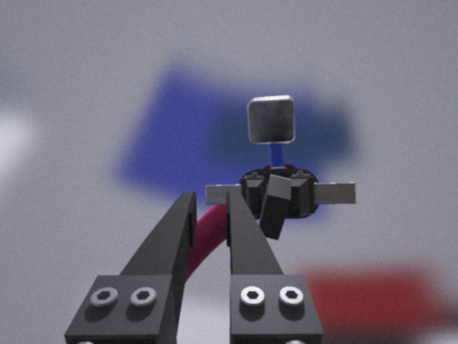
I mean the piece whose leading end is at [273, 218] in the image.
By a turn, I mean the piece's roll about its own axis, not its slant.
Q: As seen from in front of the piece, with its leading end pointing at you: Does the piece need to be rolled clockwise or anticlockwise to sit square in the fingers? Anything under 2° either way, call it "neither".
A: Anticlockwise
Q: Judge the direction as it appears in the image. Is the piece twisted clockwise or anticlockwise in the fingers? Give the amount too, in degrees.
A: Clockwise, 16°
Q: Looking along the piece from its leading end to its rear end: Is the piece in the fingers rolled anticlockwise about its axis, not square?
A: No
